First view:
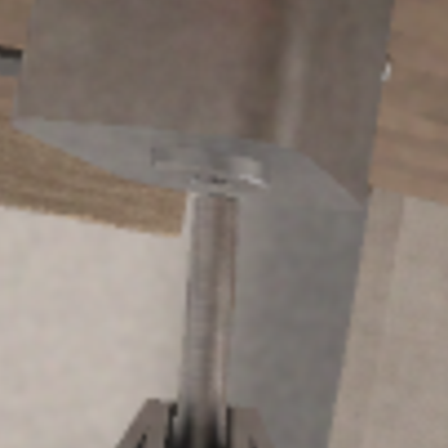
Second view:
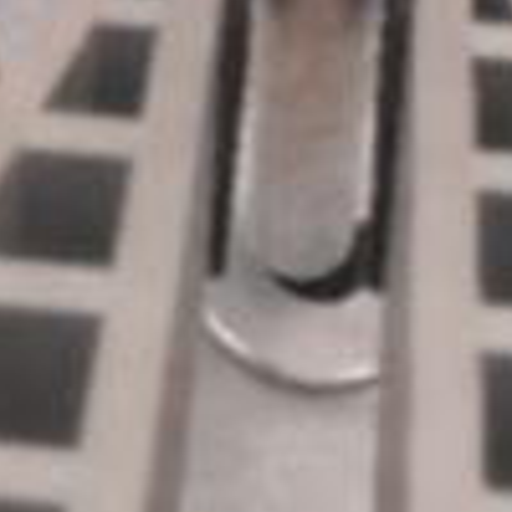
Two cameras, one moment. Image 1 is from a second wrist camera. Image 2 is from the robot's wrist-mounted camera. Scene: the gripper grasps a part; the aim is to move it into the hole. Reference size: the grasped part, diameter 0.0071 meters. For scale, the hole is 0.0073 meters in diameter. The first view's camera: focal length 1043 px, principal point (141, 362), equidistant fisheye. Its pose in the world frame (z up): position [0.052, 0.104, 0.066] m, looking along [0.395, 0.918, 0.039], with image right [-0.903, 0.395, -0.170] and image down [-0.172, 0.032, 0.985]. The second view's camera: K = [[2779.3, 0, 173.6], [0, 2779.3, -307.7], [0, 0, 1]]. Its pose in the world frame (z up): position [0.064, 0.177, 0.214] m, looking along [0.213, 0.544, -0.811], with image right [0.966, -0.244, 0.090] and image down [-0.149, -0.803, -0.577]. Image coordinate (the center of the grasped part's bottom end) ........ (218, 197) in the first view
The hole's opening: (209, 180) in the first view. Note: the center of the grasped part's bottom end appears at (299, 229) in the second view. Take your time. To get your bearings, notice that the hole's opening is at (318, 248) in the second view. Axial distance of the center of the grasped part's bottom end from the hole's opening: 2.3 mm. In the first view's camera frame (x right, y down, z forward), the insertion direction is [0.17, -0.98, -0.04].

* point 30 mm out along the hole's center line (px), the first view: (174, 385)
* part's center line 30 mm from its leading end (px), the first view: (201, 405)
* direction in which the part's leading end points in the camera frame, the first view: [0.08, -1.00, -0.03]
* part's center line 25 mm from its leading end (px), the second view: (314, 45)
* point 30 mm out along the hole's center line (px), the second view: (388, 30)
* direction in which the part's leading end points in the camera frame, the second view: [0.00, 0.59, 0.81]
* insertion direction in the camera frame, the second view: [-0.09, 0.58, 0.81]
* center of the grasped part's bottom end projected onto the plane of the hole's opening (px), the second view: (295, 244)
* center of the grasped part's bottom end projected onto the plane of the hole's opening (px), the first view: (220, 182)
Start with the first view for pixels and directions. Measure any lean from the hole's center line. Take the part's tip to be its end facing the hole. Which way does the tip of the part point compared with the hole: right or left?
Left
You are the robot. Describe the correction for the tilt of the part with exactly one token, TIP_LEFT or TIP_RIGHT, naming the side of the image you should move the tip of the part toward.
TIP_RIGHT
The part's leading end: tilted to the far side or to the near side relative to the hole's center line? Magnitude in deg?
0°
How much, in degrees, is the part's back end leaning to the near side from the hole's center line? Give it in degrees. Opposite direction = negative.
0
